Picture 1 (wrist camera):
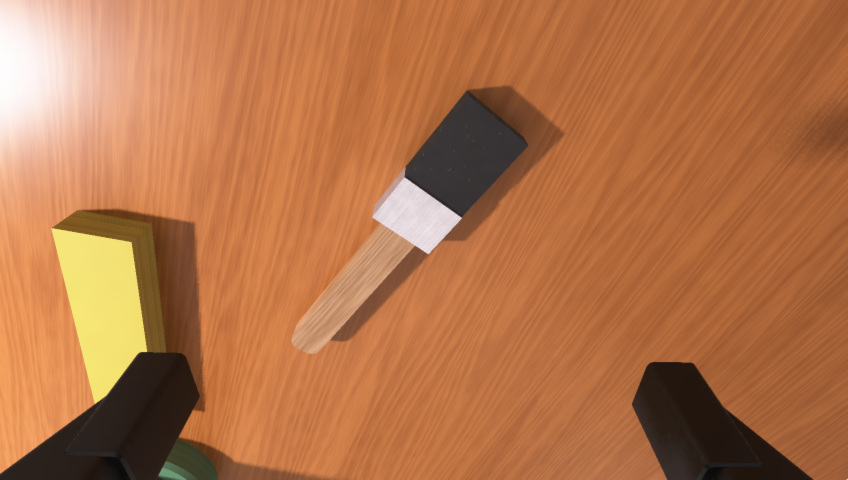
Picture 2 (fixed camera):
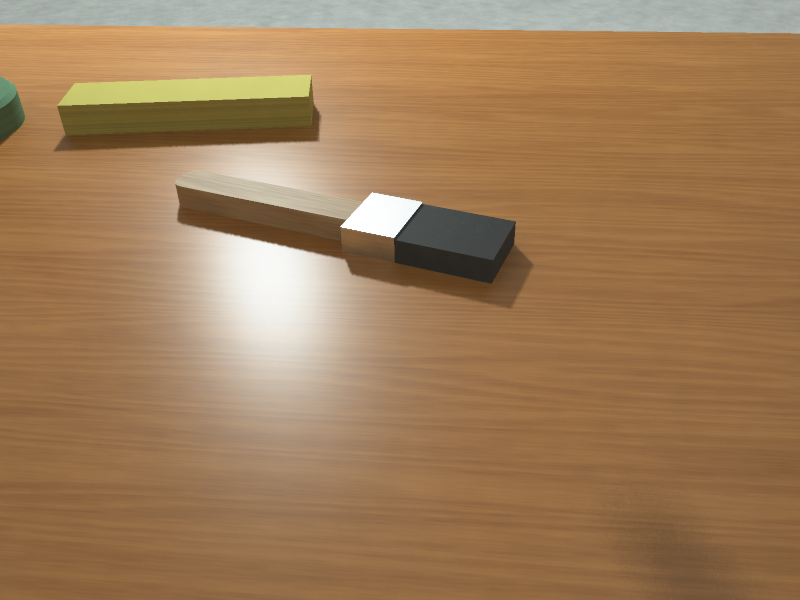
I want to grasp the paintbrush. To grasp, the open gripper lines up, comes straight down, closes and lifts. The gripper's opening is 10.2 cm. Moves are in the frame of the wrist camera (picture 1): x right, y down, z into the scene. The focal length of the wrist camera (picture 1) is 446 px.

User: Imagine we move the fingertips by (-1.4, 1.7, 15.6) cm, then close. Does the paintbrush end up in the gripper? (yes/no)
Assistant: no

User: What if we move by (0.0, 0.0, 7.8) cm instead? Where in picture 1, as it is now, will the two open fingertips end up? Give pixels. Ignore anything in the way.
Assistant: (293, 317) and (545, 322)

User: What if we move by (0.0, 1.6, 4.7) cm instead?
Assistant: (268, 382) and (572, 387)

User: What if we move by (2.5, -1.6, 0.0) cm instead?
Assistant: (304, 305) and (747, 314)

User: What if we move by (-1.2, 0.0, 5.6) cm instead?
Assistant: (242, 327) and (528, 333)

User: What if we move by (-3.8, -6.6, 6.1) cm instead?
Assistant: (177, 145) and (456, 151)

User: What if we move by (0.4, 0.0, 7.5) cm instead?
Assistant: (301, 318) and (558, 323)

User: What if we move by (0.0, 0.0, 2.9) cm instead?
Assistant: (244, 345) and (591, 352)
